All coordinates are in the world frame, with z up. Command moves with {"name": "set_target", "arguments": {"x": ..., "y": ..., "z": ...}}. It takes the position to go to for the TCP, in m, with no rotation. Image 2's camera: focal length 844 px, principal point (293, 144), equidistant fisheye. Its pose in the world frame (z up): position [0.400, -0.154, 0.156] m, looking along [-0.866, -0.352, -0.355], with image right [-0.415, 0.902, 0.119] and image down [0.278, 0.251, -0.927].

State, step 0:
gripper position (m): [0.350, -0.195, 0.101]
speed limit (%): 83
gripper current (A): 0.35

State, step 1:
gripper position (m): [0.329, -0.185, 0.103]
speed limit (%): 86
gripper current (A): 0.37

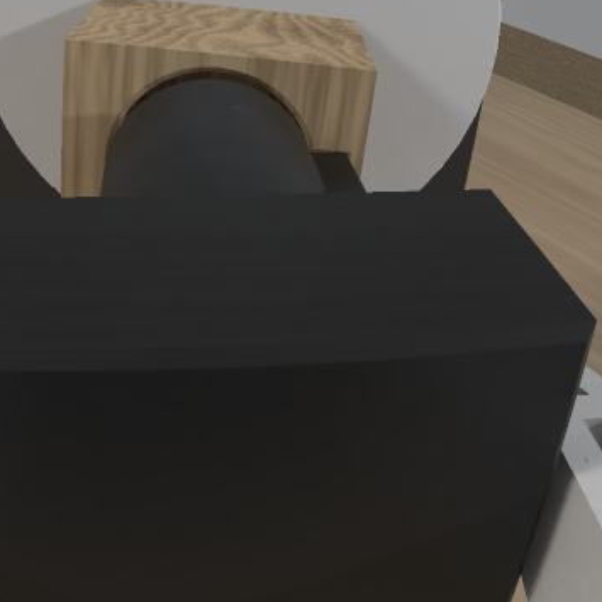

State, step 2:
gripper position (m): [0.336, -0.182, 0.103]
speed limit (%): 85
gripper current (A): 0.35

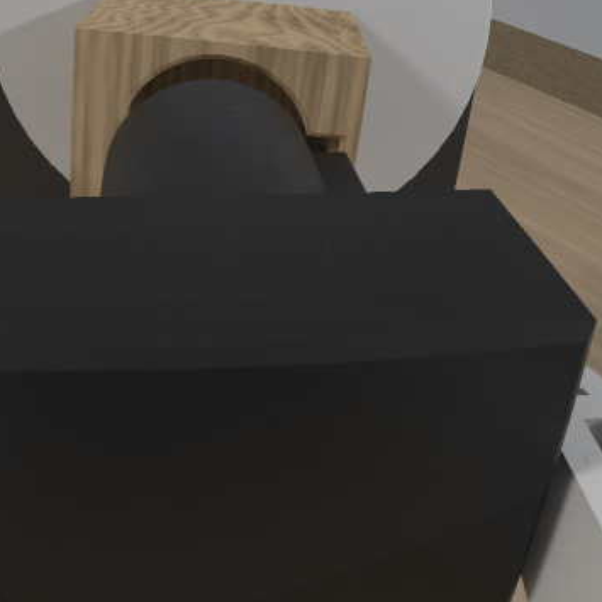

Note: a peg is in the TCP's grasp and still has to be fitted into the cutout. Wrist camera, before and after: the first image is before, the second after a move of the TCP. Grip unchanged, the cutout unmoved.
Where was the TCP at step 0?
[0.350, -0.195, 0.101]
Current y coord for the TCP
-0.182
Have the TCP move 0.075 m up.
{"name": "set_target", "arguments": {"x": 0.336, "y": -0.182, "z": 0.178}}
